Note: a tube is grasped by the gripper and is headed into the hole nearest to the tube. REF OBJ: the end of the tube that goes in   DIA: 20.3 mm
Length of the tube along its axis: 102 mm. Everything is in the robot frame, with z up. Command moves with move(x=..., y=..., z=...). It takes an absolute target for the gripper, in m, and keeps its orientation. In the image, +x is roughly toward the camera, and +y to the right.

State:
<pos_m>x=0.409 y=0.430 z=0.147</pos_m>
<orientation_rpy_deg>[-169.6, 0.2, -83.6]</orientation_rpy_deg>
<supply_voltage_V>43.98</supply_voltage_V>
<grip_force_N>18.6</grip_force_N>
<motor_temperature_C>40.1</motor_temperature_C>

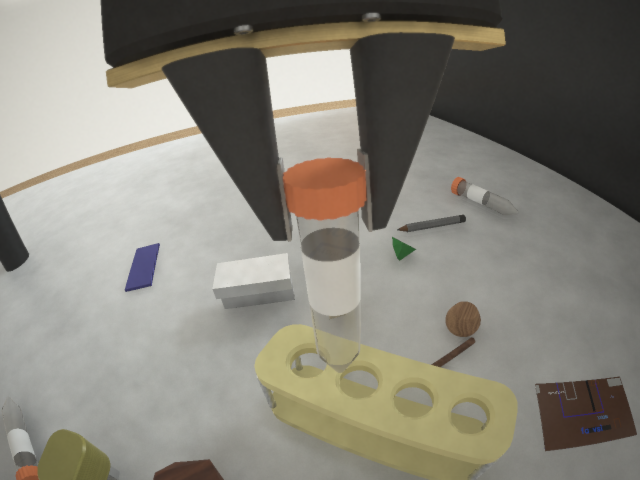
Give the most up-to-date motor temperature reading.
40.1 C

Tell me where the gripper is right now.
x=0.409 y=0.430 z=0.147
